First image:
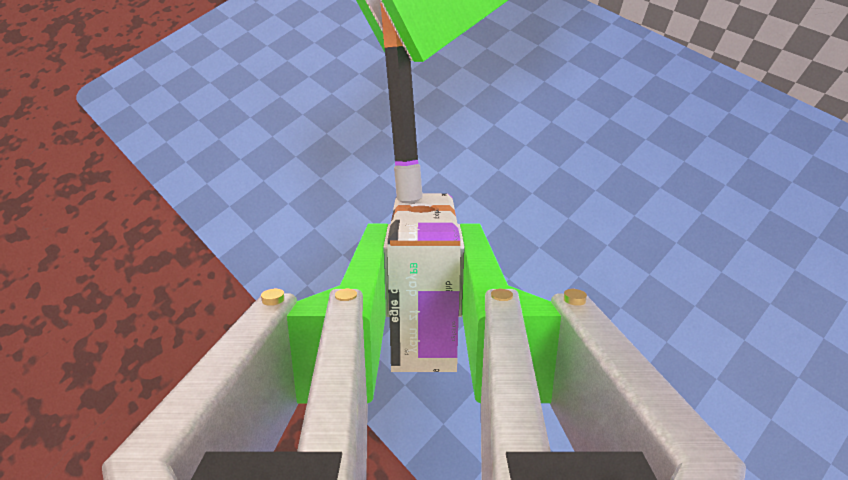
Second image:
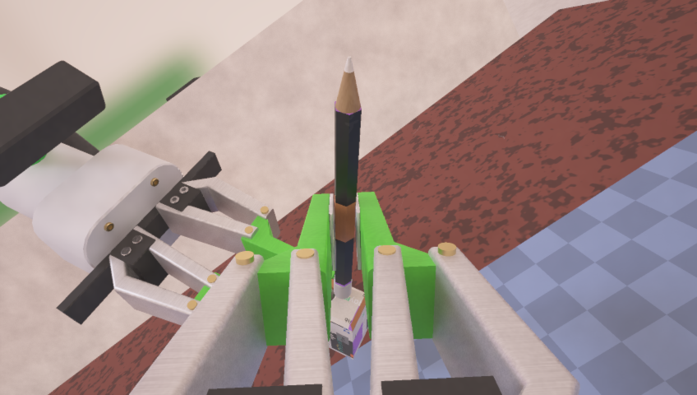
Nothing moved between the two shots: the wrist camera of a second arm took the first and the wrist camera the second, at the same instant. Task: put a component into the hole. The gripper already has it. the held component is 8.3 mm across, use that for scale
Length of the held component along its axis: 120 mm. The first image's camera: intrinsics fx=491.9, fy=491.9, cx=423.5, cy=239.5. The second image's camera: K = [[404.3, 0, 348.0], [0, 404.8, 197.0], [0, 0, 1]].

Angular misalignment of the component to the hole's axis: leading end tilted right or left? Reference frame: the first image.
right
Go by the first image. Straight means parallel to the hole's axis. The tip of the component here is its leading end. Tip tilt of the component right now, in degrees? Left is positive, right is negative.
-4°
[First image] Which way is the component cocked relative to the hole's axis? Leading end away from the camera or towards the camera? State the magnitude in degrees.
towards, 1°
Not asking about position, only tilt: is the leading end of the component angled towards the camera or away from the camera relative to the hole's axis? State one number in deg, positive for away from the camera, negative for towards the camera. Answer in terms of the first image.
-1
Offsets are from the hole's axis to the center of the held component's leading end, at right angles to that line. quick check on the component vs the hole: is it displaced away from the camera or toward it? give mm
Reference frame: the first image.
away from the camera, 6.9 mm
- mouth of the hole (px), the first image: x=421, y=207
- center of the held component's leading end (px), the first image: x=409, y=200
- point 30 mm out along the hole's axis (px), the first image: x=420, y=107
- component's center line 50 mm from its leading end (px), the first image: x=395, y=32
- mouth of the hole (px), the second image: x=326, y=293
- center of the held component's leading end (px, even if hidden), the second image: x=342, y=292
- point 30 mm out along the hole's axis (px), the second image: x=321, y=261
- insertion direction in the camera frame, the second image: [0.02, 0.62, 0.78]
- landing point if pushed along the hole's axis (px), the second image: x=342, y=292
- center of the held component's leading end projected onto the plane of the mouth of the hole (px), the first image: x=409, y=201
